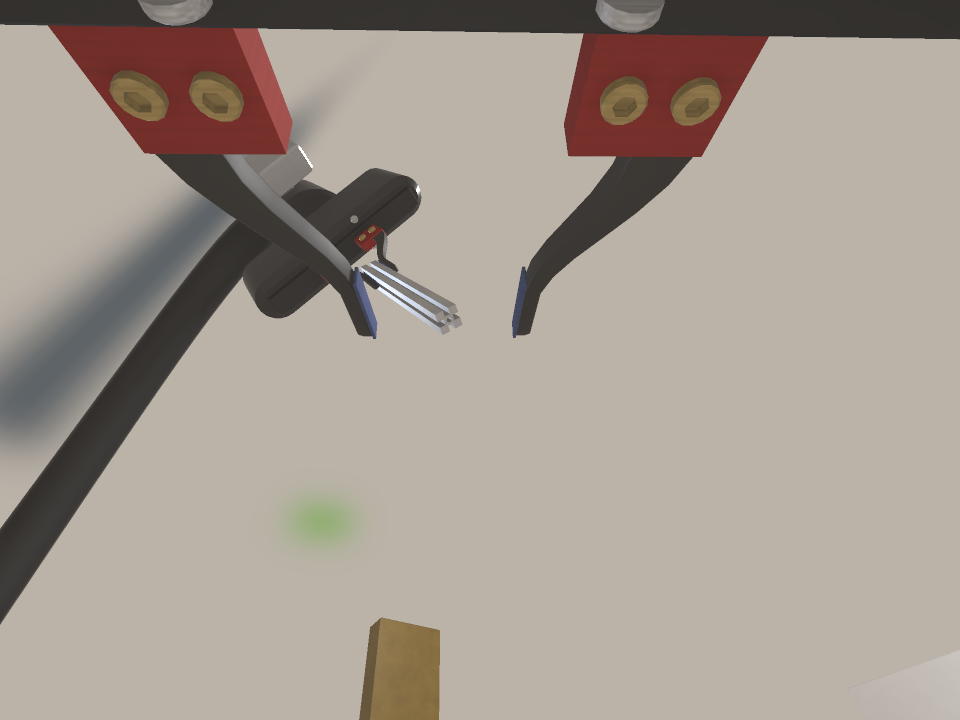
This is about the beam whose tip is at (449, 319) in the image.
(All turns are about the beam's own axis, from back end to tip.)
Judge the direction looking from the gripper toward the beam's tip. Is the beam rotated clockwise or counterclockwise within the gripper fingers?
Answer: counterclockwise
